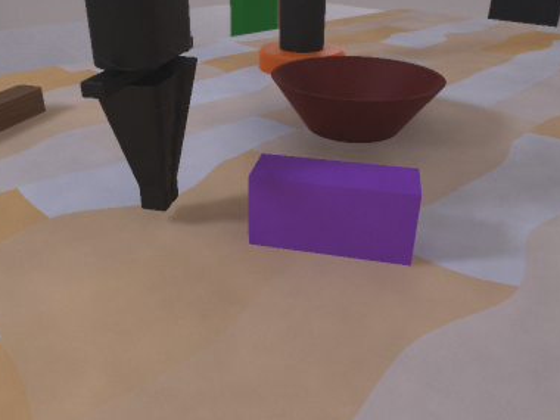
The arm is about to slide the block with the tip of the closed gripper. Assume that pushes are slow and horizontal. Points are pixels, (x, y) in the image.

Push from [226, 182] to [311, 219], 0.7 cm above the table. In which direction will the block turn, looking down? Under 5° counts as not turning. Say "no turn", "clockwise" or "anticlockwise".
anticlockwise
